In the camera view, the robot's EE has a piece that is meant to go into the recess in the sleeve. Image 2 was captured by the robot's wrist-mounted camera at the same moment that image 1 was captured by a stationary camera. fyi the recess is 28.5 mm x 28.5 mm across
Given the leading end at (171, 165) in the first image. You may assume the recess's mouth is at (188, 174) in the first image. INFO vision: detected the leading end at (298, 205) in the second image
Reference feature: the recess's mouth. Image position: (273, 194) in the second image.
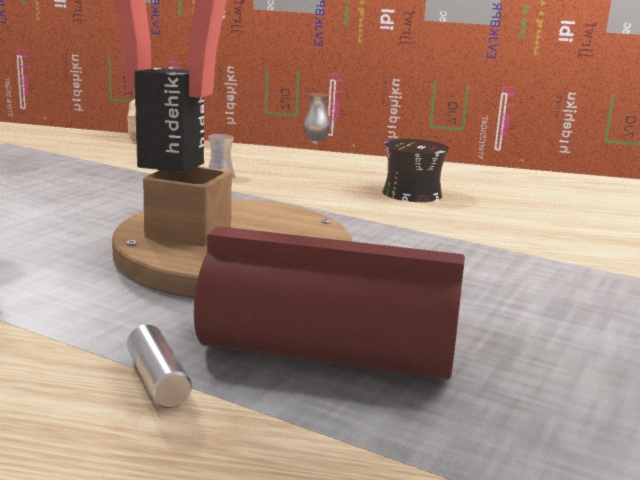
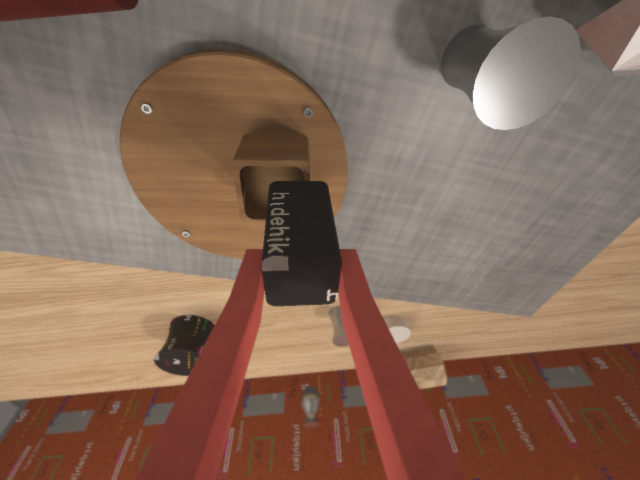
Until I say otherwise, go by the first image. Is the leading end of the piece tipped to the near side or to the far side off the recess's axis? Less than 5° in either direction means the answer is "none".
none

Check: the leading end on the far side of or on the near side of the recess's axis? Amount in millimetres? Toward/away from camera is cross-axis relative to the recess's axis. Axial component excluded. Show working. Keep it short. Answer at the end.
The first image: leading end at (171, 165), recess at (188, 174)
The second image: leading end at (298, 205), recess at (273, 194)
Let g be the gap along the axis, d the offset away from the first image's camera, and s the offset to the right in the first image
s ≈ -8.5 mm
In the first image it looks 4.7 mm out along the axis: 0.96 g + 0.26 d = 4.7
In the second image it looks 12.6 mm across the axis (right is positive): 0.61 d - 0.79 s = 12.6
Solving: g = 2.3 mm, d = 9.6 mm
So: far side, 9.6 mm
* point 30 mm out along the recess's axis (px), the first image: (188, 114)
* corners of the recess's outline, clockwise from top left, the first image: (148, 177), (175, 164), (226, 171), (202, 185)
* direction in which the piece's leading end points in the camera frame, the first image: [-0.04, 0.96, 0.28]
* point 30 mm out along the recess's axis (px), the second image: (267, 234)
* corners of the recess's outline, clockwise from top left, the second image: (237, 165), (303, 166), (303, 219), (245, 219)
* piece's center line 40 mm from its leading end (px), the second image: (301, 268)
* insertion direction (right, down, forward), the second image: [-0.05, -0.63, 0.77]
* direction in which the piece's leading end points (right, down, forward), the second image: [-0.08, -0.67, 0.74]
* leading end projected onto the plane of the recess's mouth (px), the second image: (298, 203)
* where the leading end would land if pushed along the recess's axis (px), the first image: (171, 169)

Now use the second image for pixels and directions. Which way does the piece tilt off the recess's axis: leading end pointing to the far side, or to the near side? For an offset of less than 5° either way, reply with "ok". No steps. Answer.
ok
